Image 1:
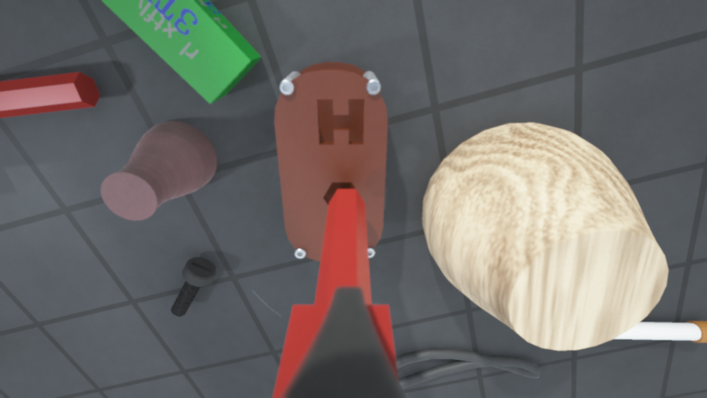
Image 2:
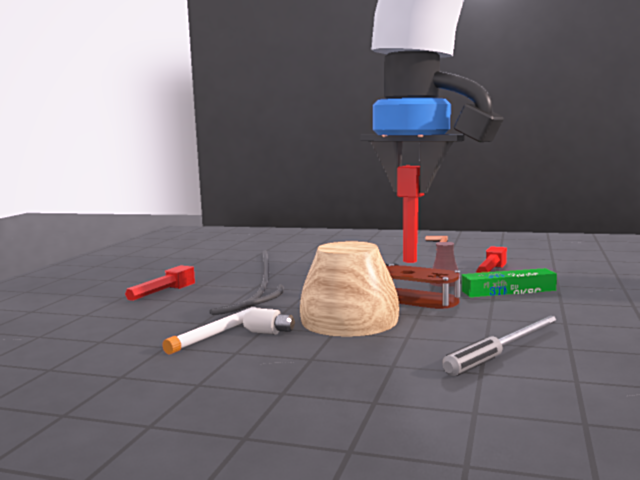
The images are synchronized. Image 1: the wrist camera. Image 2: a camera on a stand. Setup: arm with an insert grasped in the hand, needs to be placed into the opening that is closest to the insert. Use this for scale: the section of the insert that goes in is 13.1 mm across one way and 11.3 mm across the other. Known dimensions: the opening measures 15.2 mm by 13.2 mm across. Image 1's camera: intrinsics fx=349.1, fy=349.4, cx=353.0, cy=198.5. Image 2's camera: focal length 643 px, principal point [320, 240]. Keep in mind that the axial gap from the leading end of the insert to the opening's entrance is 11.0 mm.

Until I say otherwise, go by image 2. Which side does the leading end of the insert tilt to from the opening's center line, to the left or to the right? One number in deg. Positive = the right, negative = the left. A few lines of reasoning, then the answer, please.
Leading end at [409, 261]
50 mm back along its center line: [410, 208]
If it were straight, that would be at [409, 208]
The difference has a component of 1.2 px to the right
At about 1.1 px/mm, that's 1.2 / 1.1 = 1.1 mm
Its rear end leans asin(1.1 / 50) = 1° that way, so its leading end points to the left
Final answer: -1
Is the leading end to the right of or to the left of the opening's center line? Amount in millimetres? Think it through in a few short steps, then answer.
Leading end at [409, 261], opening at [407, 272]
Gap along the axis ≈ 11.0 mm
Pushed straight in, it lands at [410, 273]
Its miss has a component of 2.3 px to the right
Scale that way ≈ 1.08 px/mm
Offset = 2.3 / 1.08 = 2.1 mm
Final answer: 2.1 mm right
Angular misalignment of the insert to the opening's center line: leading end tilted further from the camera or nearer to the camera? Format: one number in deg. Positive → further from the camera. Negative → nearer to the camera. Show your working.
If it were straight, the insert would be seen about 77° from end-on
It's seen about 78° from end-on
Its rear end leans 78 - 77 = 1° further from the camera, so its leading end points nearer to the camera
Final answer: -1
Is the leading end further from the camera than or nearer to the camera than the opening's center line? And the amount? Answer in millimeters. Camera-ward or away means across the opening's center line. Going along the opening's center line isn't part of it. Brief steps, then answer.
Image 2: leading end at [409, 261], opening at [407, 272]
Image 1: leading end at [346, 203], opening at [342, 197]
Let g be the gap along the axis, d the offset away from image 2's camera, and s the offset to the right in image 2
s ≈ 2.1 mm
In image 2 it looks 10.0 mm out along the axis: 0.97 g + 0.24 d = 10.0
In image 1 it looks 1.7 mm across the axis (right is positive): -0.89 d - 0.45 s = 1.7
Solving: g = 11.0 mm, d = -3.0 mm
Final answer: 3.0 mm nearer
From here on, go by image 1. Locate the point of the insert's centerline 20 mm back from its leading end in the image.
[345, 231]
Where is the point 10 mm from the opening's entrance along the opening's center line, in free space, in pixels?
[342, 209]
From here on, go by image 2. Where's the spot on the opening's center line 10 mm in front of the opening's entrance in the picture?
[407, 261]
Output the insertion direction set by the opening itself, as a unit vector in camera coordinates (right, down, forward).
[0.03, 0.98, 0.19]
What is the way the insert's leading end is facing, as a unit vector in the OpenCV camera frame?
[0.01, 0.98, 0.18]
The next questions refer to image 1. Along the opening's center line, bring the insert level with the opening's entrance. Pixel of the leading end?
[346, 190]
